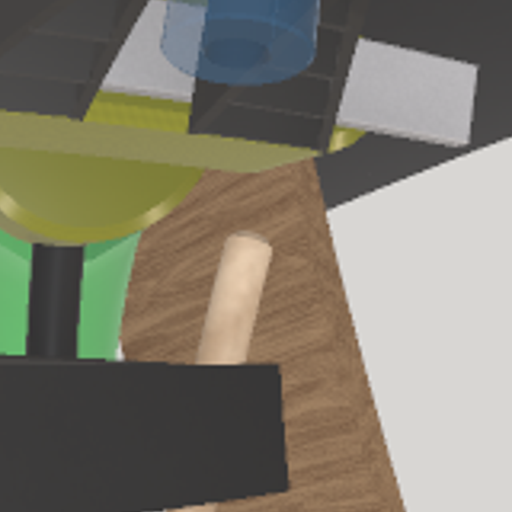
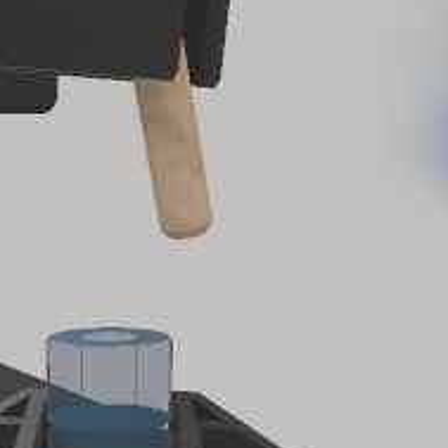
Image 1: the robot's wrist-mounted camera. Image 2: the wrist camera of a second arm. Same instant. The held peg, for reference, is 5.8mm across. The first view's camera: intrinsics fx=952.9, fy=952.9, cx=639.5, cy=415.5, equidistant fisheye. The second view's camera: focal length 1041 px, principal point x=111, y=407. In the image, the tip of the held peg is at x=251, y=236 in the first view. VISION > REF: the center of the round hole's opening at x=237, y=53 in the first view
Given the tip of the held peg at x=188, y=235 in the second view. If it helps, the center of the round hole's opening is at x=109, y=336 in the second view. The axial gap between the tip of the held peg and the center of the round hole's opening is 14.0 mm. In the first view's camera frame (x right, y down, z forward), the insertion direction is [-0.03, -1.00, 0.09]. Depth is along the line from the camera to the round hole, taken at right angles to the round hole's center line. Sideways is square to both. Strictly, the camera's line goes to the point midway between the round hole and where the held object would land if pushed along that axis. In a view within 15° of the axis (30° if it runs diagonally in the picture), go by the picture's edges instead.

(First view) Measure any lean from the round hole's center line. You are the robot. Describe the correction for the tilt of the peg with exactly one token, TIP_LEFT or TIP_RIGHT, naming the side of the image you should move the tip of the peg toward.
TIP_LEFT
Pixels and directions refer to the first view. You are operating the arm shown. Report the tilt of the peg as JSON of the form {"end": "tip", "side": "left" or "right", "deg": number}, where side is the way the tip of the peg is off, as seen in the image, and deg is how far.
{"end": "tip", "side": "right", "deg": 12}
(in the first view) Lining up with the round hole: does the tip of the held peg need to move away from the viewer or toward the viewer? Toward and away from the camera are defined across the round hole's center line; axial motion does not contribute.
toward
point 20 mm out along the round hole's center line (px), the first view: x=220, y=239
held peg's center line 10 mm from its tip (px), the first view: x=230, y=317
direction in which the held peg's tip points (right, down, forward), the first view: [0.16, -0.98, 0.15]
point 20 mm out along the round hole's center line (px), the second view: x=108, y=177
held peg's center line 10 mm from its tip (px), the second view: x=172, y=142
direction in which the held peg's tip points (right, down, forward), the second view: [0.19, 0.93, 0.30]
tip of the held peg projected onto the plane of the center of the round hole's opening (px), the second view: x=187, y=361
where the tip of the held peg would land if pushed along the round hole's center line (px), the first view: x=259, y=126
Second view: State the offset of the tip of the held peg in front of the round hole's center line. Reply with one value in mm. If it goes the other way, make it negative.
17.5
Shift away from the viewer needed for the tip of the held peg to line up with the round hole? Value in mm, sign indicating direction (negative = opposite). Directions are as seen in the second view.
17.5
